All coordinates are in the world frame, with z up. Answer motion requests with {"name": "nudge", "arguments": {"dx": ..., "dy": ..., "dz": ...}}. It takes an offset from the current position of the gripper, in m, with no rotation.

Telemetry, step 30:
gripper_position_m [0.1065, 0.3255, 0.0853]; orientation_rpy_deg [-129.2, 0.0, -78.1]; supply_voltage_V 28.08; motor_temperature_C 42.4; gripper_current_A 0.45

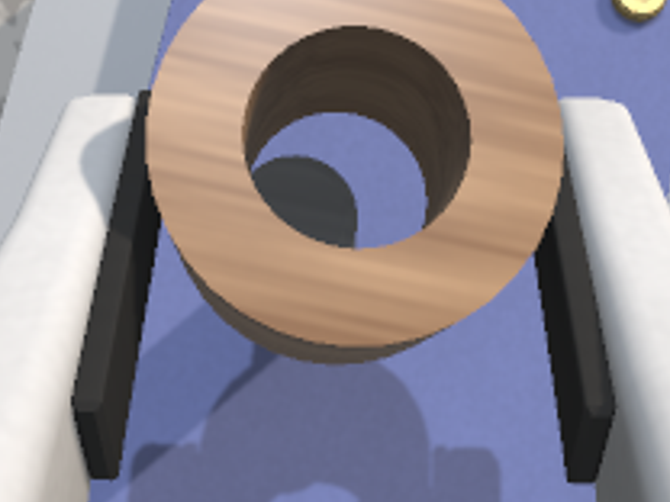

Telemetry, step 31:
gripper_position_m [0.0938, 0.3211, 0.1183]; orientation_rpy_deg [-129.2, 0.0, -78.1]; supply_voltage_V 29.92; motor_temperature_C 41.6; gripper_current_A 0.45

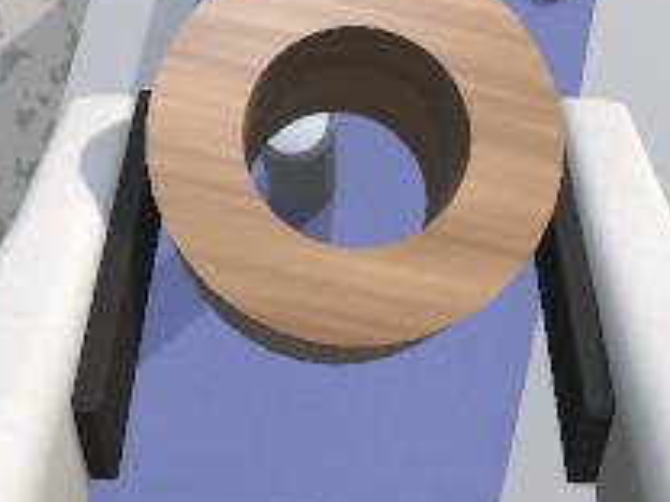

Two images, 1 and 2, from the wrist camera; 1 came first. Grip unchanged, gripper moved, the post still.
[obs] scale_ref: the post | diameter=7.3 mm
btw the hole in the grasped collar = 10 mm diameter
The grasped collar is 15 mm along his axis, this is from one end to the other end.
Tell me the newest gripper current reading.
0.45 A
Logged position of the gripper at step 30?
[0.1065, 0.3255, 0.0853]
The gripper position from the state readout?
[0.0938, 0.3211, 0.1183]
